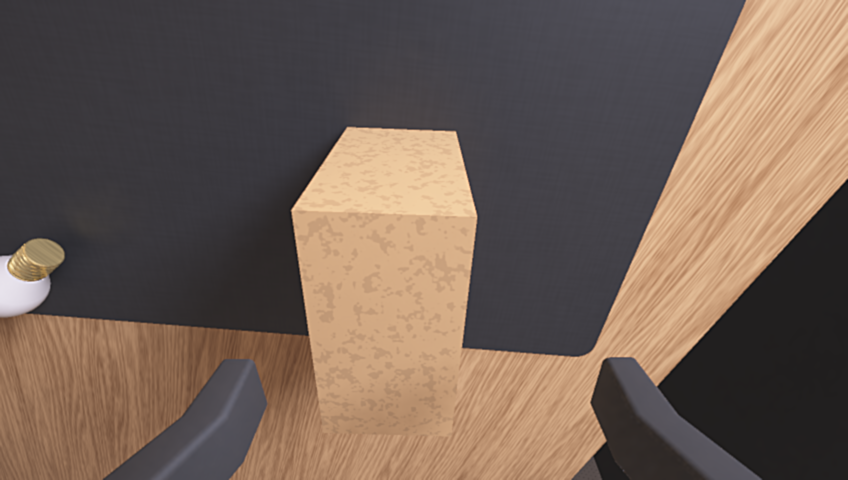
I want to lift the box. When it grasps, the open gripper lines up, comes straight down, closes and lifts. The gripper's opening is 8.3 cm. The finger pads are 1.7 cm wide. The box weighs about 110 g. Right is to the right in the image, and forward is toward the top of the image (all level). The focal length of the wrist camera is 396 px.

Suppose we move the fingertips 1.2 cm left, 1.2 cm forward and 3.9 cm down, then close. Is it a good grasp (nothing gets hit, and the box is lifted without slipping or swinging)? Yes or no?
Yes

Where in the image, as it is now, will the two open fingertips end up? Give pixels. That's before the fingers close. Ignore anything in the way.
(258, 257) and (519, 256)

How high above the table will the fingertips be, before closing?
7.9 cm
